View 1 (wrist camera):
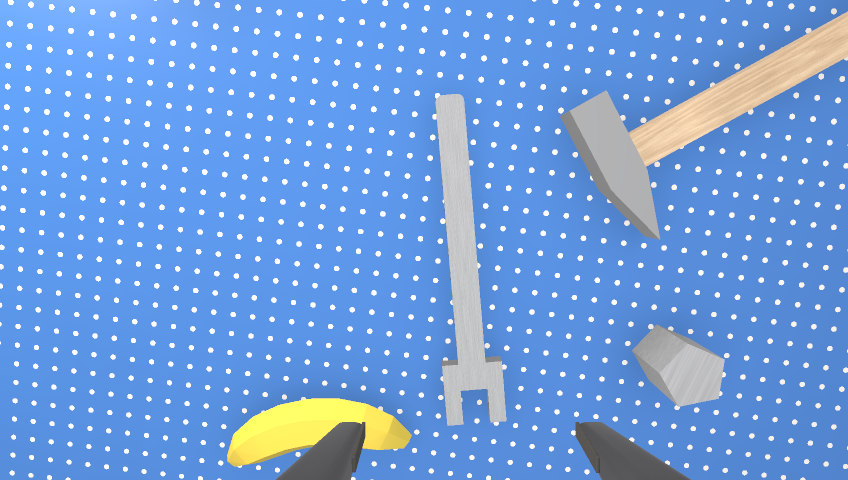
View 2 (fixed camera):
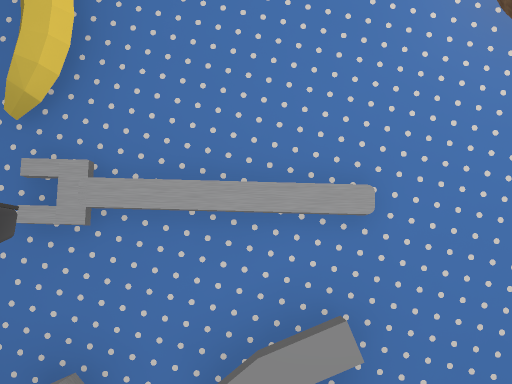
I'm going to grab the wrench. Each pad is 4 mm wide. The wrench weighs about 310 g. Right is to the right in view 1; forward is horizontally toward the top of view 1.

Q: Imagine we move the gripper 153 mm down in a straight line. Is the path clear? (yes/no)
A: yes
